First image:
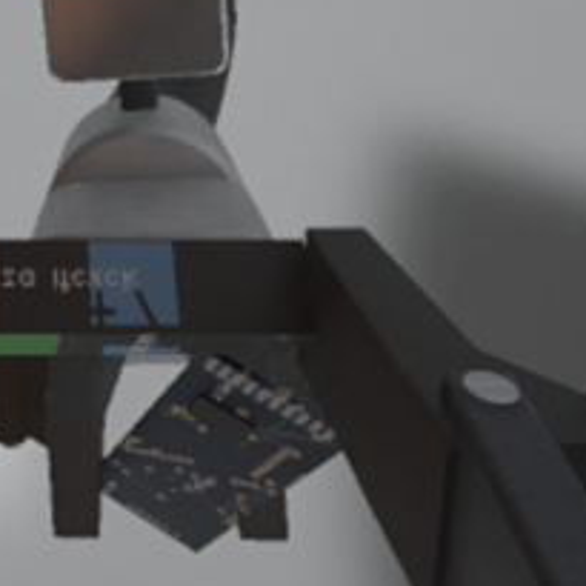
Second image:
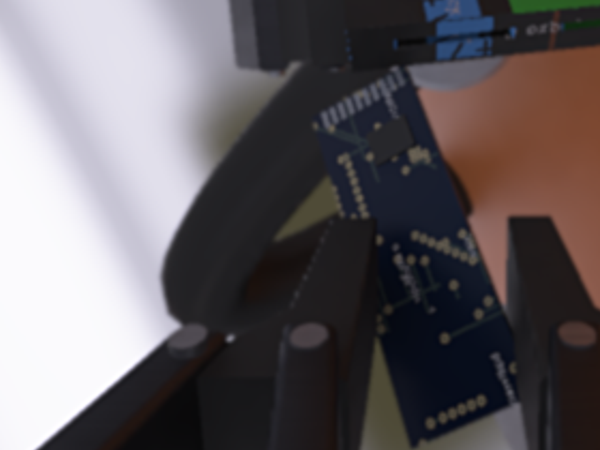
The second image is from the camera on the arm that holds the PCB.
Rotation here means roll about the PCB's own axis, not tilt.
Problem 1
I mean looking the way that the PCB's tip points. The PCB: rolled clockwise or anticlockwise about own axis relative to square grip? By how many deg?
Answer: anticlockwise, 25 deg
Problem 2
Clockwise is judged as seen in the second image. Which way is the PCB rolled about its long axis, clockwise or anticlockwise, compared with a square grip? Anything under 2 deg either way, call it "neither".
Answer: anticlockwise
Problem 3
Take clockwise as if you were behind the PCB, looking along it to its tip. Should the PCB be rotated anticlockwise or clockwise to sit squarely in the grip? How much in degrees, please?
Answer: clockwise, 25 deg
